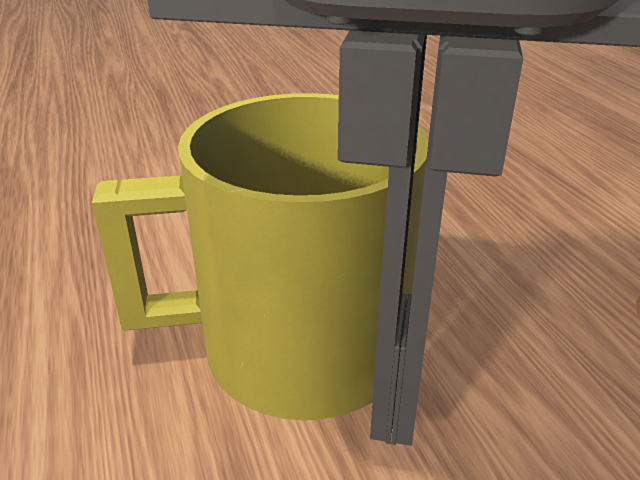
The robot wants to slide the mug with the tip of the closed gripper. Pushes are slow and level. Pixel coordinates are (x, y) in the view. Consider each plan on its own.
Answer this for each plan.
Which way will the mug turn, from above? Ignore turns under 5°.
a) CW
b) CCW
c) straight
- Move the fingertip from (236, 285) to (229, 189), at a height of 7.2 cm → a
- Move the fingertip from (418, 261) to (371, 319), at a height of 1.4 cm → a
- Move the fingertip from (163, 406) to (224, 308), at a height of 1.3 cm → a
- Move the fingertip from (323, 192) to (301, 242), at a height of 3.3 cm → c
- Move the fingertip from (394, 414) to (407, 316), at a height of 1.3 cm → b
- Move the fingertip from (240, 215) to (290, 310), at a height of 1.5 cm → c
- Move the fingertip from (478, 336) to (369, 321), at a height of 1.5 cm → c
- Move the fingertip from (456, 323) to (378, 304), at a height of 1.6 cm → b
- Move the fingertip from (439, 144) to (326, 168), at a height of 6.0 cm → b
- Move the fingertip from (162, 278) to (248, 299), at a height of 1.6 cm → c
